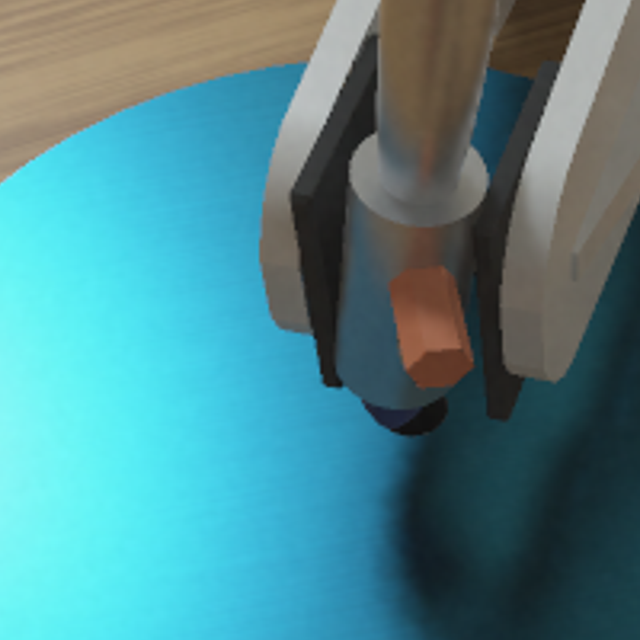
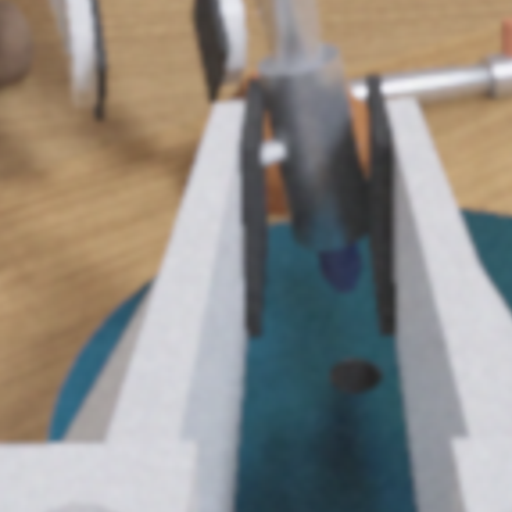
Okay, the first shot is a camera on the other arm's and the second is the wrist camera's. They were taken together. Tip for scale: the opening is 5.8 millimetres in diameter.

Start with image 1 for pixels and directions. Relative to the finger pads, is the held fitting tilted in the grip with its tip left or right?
Left

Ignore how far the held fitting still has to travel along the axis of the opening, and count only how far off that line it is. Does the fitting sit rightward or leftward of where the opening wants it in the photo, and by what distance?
Leftward, 2 mm

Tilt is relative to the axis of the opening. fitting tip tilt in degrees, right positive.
-9

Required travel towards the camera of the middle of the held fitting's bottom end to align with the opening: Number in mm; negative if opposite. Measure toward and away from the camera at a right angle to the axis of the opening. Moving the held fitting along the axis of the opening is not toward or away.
-6

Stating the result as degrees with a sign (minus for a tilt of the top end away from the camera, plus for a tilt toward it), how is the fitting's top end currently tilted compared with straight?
+5°

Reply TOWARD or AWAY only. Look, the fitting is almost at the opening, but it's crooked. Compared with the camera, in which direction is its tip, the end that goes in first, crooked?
AWAY
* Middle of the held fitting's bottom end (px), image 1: (390, 415)
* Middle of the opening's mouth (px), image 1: (413, 409)
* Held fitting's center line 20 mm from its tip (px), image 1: (409, 254)
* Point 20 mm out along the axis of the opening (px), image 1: (392, 244)
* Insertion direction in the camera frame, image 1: [0.04, 0.62, 0.78]
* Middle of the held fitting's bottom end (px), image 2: (345, 286)
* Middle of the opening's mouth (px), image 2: (355, 375)
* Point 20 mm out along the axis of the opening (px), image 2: (352, 209)
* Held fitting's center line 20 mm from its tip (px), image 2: (312, 128)
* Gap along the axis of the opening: 7 mm
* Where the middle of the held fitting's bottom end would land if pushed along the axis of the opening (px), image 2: (346, 340)
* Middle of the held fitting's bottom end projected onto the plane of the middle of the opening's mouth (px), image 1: (397, 467)
